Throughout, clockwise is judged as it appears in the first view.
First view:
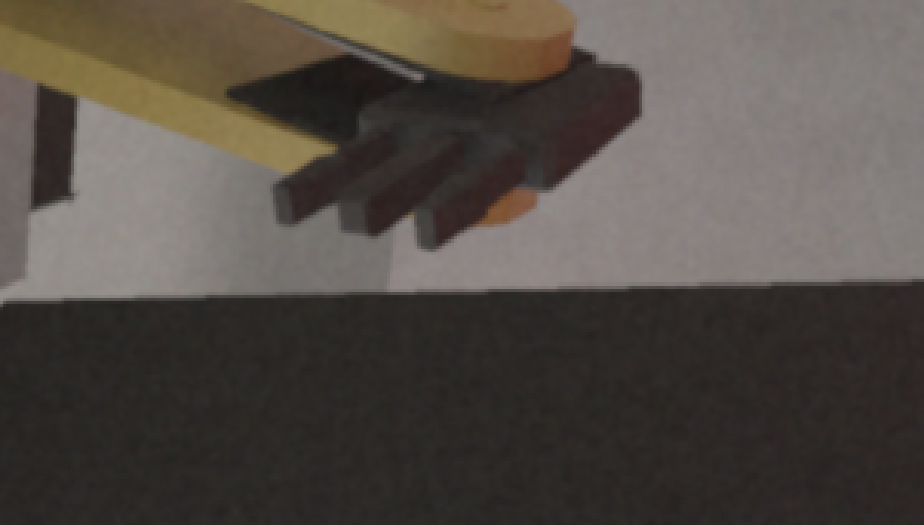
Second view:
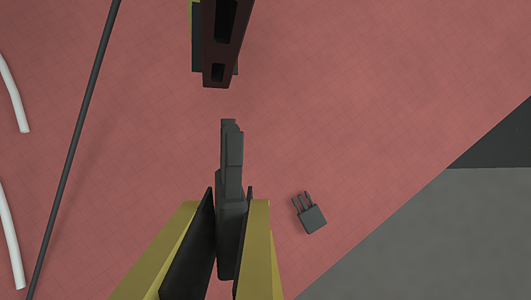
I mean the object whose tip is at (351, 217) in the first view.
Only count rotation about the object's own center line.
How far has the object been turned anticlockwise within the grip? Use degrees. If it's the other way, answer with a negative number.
14.0
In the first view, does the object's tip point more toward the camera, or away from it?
toward
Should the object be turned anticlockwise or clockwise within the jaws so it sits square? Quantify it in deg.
clockwise, 14.0°
